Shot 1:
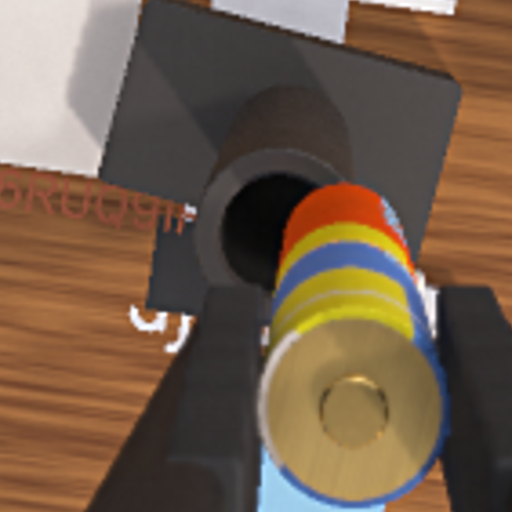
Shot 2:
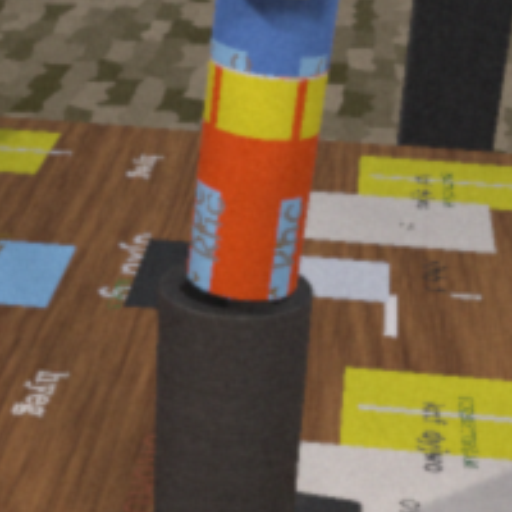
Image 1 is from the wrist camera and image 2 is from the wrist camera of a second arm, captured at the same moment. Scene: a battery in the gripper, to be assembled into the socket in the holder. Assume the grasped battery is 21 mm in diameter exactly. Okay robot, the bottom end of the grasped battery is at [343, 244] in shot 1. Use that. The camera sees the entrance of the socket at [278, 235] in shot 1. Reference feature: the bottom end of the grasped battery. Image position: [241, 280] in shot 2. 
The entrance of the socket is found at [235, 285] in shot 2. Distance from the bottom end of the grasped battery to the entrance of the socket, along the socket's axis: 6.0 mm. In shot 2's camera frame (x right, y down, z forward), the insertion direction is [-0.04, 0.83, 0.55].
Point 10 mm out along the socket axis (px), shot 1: [276, 253]
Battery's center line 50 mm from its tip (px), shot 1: [349, 343]
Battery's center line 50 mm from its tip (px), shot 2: [276, 6]
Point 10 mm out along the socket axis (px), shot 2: [238, 237]
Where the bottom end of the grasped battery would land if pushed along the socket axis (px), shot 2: [240, 309]
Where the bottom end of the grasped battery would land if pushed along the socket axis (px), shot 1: [342, 233]

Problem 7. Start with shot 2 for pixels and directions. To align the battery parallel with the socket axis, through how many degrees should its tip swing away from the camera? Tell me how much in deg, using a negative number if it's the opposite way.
1

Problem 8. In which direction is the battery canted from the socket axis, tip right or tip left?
Left

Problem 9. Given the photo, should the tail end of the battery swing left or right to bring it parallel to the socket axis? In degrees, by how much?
Left, 4 degrees

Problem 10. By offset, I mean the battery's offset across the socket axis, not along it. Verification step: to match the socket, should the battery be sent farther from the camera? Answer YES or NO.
YES

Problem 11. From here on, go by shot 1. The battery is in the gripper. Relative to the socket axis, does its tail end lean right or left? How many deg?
Left, 1 degree
